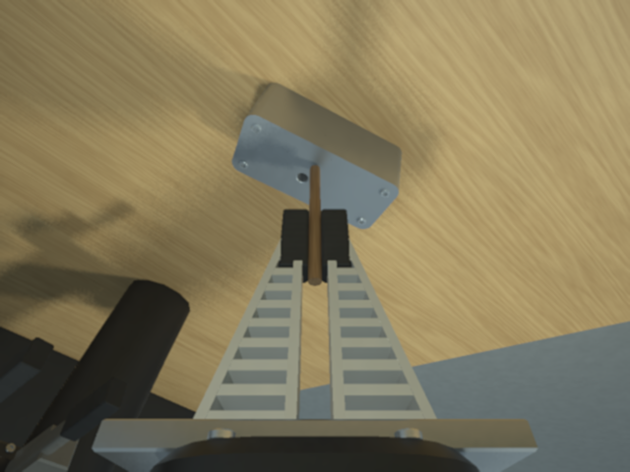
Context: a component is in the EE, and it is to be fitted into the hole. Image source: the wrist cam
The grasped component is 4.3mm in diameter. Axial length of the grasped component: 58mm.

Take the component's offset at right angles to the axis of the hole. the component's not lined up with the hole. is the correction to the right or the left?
to the left
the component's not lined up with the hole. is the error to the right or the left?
to the right
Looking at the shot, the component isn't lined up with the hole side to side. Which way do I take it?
Left
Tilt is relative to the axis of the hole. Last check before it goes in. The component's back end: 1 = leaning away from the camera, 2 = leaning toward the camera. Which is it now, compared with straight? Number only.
2
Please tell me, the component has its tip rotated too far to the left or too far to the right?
Too far to the left.
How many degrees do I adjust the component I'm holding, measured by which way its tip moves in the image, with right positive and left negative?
11.2°
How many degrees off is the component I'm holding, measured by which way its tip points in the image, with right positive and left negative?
-11.2°
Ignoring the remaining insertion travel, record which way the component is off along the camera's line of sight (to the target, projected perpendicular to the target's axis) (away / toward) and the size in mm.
Toward, 8.5 mm
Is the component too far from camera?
No
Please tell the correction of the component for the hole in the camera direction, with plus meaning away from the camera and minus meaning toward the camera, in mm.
+8.5 mm
